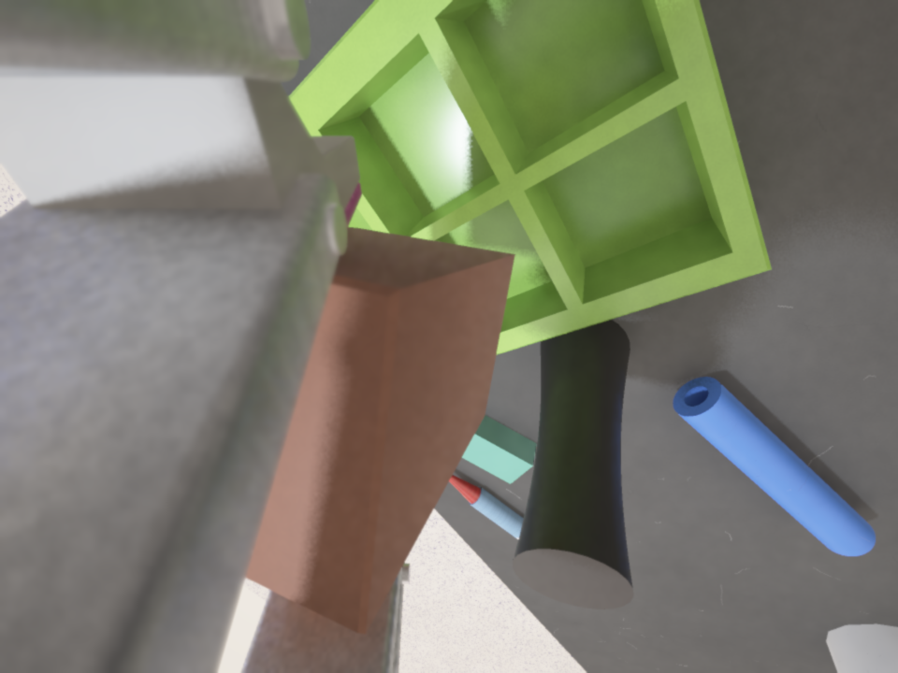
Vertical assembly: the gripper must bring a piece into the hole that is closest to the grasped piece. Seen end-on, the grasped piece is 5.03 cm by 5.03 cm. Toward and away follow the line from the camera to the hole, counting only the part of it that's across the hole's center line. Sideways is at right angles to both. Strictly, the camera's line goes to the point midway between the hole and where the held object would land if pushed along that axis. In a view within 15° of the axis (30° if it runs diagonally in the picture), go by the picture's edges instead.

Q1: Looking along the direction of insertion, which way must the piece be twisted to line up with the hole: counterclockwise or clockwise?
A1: counterclockwise

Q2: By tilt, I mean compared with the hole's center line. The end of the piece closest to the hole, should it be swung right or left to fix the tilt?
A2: It should be swung left.

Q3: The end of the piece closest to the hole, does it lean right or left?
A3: It leans right.

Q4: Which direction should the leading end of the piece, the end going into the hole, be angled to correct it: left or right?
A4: left

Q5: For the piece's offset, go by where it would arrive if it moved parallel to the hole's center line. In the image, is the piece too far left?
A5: Yes

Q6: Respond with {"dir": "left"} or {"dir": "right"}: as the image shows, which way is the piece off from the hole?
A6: {"dir": "left"}

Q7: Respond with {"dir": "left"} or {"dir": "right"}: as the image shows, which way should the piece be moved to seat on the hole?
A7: {"dir": "right"}

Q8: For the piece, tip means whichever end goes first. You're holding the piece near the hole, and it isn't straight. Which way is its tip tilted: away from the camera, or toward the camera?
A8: away

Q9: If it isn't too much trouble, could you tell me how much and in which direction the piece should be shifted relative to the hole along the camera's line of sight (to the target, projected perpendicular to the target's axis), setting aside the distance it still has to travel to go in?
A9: 7.1 mm away from the camera

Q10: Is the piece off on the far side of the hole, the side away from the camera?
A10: No
